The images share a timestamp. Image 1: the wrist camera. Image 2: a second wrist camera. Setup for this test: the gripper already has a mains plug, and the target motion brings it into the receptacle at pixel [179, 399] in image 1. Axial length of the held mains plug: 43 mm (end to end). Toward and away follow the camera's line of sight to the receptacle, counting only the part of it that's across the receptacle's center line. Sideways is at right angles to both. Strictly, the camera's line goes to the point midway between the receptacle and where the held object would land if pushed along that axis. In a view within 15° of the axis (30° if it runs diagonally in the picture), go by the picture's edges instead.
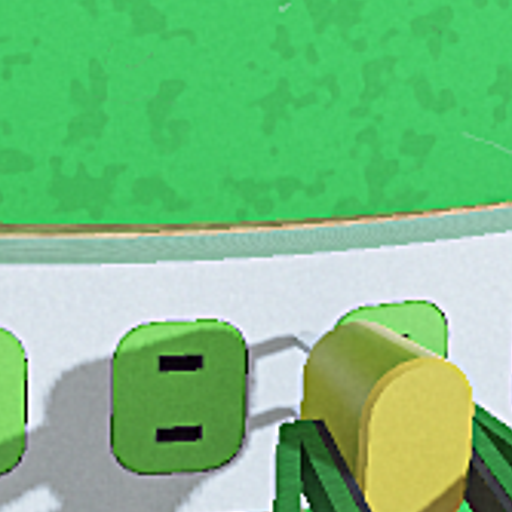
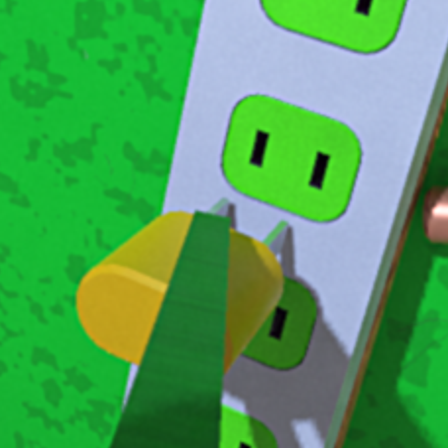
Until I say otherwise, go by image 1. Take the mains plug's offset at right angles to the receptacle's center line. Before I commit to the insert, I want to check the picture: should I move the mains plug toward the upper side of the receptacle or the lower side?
Move it toward the lower side in the picture.

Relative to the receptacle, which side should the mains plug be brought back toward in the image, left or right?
Left

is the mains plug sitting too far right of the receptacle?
yes

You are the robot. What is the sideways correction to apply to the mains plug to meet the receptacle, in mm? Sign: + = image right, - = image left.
-20.9 mm
